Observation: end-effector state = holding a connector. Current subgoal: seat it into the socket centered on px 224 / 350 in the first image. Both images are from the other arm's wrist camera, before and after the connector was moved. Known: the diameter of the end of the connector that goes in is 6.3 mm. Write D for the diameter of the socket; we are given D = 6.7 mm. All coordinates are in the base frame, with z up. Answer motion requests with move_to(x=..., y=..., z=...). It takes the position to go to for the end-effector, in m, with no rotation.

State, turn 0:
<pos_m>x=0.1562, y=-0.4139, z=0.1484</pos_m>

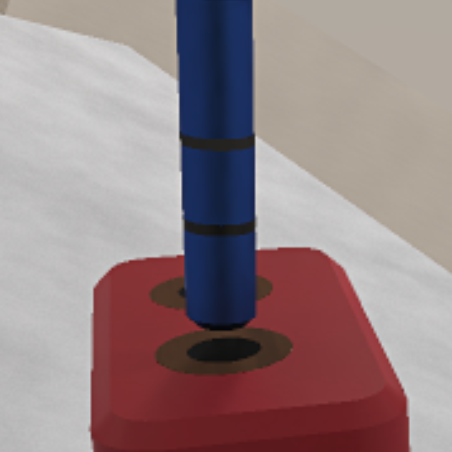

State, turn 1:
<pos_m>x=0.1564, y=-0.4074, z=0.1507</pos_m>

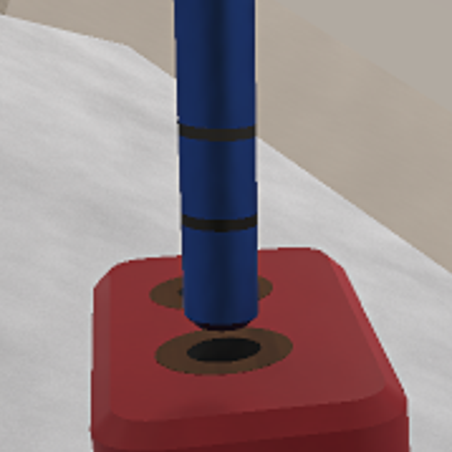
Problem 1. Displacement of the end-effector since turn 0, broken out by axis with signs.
x=0.0002, y=0.0065, z=0.0023
